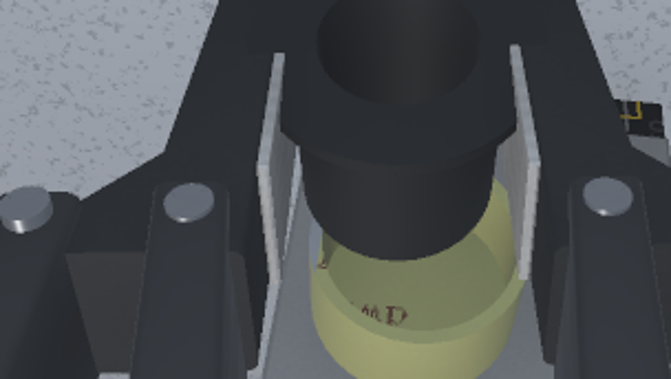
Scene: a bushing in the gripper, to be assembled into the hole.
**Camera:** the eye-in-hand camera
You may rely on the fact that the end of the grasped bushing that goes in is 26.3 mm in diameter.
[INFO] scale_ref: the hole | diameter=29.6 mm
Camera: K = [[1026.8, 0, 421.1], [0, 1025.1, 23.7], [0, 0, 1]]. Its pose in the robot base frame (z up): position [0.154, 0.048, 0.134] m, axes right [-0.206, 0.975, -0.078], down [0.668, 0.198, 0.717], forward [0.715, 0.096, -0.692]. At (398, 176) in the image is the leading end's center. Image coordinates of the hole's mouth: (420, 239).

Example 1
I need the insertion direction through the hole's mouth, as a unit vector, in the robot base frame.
[0.99, 0.15, 0.00]
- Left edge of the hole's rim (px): (323, 230)
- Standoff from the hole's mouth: 0.017 m
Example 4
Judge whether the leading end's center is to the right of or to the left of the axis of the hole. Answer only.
Left
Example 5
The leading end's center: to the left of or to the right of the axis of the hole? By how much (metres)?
Left, 0.004 m
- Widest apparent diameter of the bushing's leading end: 188 px
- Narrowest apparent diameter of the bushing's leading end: 158 px
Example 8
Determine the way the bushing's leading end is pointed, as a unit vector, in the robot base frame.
[0.98, 0.18, -0.04]
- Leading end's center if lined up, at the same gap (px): (427, 175)
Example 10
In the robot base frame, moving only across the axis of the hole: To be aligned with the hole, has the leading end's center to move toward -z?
Yes
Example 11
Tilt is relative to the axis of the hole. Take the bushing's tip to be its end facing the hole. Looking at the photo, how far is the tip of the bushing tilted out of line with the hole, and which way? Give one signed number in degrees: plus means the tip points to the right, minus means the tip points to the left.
2°
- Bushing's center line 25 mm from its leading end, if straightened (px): (407, 56)
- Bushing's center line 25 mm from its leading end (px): (398, 62)
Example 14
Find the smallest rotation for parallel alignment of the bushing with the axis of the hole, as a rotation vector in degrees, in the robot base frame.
[0, -2, -2]
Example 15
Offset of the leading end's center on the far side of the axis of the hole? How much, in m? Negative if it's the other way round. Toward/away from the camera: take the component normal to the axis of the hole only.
-0.001
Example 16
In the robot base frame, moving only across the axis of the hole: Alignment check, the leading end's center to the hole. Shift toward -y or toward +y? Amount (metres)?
+y, 0.004 m
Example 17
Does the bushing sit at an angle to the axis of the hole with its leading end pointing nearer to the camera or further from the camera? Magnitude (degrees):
Further, 2°
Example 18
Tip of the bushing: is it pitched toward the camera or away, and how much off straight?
Away, 2°
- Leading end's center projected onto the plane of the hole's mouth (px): (393, 240)
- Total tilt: 3°
